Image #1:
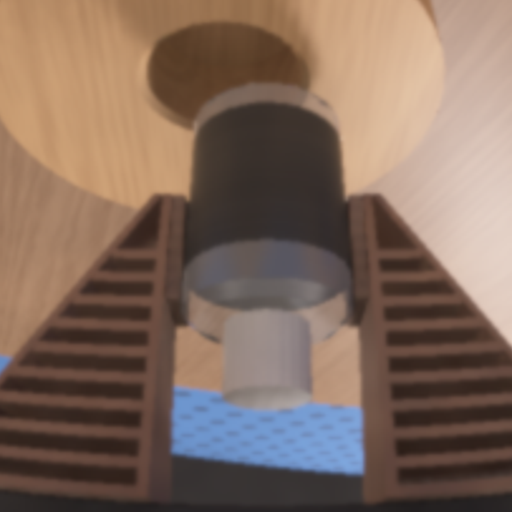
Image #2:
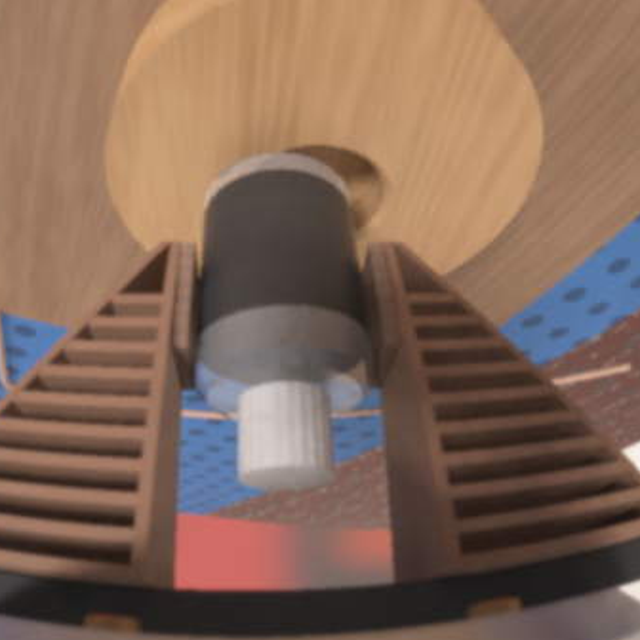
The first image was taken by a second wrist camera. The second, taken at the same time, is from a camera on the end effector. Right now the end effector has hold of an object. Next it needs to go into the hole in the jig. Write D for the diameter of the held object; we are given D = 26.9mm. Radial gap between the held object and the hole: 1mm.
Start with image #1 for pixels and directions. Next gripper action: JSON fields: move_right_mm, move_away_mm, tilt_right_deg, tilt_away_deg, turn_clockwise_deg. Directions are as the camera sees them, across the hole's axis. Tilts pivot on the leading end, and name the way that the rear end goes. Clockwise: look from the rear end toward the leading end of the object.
{"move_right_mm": -8.2, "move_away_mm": -5.8, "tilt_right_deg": 0, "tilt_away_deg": 0, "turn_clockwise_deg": 0}
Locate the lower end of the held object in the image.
[267, 123]
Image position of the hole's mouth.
[223, 83]
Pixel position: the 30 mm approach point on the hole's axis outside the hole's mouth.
[216, 225]
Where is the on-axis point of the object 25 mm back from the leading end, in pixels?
[267, 241]
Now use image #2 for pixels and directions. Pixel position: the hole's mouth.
[314, 204]
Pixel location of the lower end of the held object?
[276, 198]
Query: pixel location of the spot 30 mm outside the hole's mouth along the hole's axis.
[326, 333]
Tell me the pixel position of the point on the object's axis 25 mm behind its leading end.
[281, 312]
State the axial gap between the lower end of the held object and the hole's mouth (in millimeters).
4.4
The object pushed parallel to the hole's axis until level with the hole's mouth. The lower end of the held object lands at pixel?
[276, 182]
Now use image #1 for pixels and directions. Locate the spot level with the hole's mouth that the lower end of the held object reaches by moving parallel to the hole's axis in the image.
[267, 104]
